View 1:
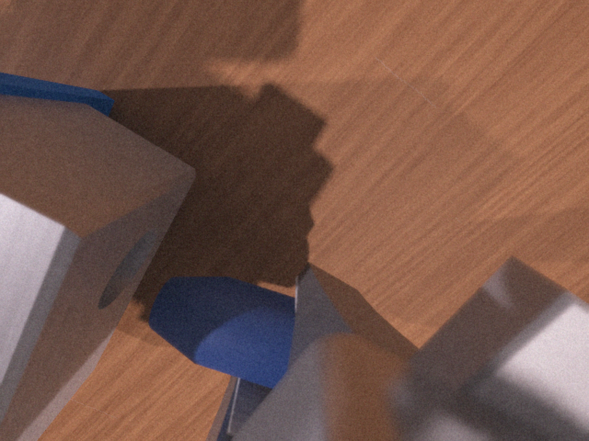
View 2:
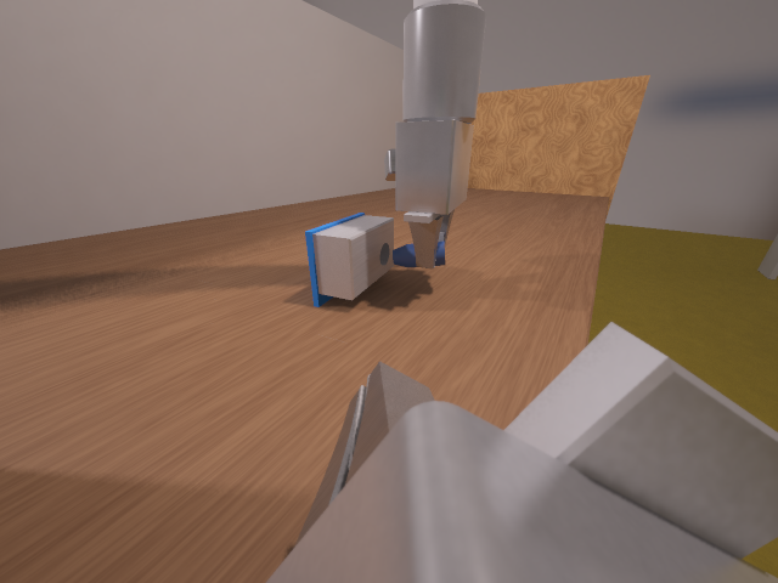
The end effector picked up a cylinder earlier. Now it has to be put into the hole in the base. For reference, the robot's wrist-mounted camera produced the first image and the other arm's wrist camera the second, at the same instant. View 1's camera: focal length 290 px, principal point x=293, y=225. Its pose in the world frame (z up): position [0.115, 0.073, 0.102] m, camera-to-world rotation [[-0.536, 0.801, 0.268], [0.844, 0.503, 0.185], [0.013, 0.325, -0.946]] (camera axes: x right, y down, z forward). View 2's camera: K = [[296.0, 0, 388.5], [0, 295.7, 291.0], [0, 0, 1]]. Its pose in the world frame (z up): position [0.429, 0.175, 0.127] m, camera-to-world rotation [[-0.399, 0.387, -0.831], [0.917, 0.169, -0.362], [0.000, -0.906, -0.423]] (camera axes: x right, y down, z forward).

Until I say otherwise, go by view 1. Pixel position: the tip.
x=164, y=302
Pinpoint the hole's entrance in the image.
x=130, y=267
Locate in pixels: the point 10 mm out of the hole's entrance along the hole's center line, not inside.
x=166, y=284
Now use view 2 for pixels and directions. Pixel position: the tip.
x=393, y=257
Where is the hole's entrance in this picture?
x=384, y=254
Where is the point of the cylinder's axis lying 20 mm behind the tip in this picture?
x=413, y=255
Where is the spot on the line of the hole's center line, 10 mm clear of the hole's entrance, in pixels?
x=394, y=255
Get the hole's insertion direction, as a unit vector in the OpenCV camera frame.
[-0.92, -0.17, 0.36]
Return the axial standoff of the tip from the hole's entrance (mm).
11.8
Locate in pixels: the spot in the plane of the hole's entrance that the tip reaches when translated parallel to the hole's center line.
x=382, y=255
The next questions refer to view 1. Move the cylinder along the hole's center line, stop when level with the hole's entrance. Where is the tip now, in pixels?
x=122, y=281
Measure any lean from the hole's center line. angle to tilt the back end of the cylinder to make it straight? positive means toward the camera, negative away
-16°
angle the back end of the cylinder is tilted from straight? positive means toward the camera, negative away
+16°
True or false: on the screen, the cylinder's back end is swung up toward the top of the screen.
True
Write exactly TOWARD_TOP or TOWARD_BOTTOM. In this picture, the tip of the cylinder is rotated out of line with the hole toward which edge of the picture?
TOWARD_BOTTOM
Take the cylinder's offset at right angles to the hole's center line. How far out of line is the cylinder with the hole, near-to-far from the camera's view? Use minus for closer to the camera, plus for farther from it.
+2.9 mm
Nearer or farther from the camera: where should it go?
nearer
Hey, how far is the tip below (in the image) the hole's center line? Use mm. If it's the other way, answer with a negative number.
4.1
